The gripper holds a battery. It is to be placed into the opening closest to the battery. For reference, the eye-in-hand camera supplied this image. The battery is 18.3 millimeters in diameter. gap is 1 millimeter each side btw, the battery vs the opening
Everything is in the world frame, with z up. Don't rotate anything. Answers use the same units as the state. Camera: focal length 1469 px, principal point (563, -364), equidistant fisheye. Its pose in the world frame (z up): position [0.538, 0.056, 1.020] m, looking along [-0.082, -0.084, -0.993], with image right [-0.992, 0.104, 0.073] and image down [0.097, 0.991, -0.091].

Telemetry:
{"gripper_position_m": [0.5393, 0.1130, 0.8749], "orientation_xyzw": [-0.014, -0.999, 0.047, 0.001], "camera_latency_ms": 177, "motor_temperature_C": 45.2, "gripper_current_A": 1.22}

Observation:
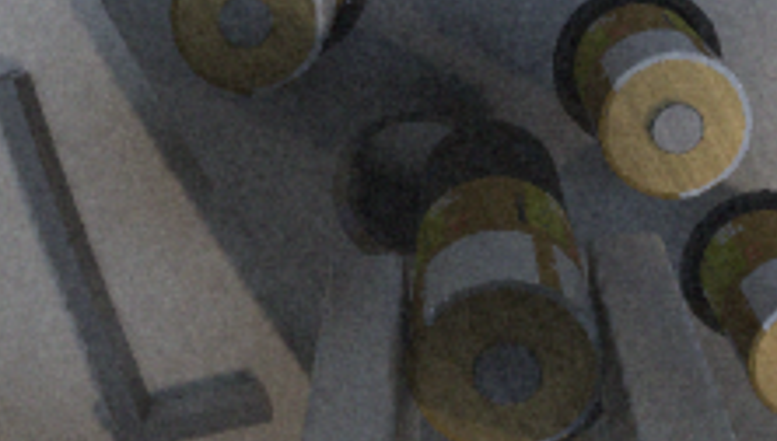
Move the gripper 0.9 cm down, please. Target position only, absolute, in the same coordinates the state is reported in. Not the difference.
[0.5393, 0.1130, 0.8659]
